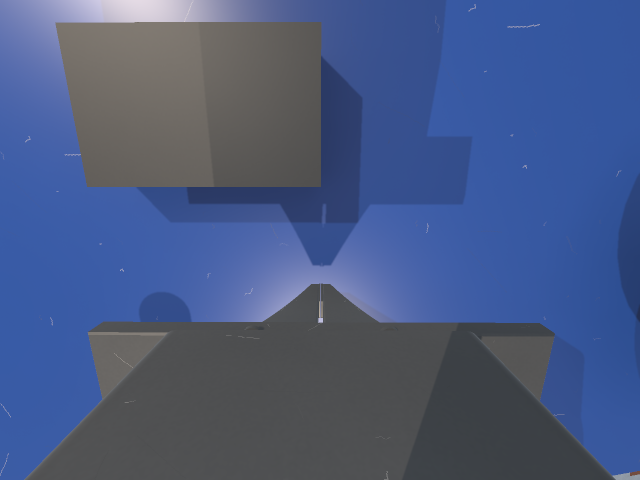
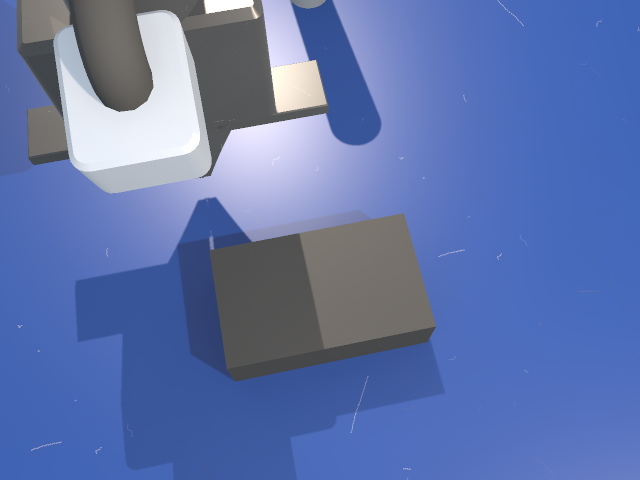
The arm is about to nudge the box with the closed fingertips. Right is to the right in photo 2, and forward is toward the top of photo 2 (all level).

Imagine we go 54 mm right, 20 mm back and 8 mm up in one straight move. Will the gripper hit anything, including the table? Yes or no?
No
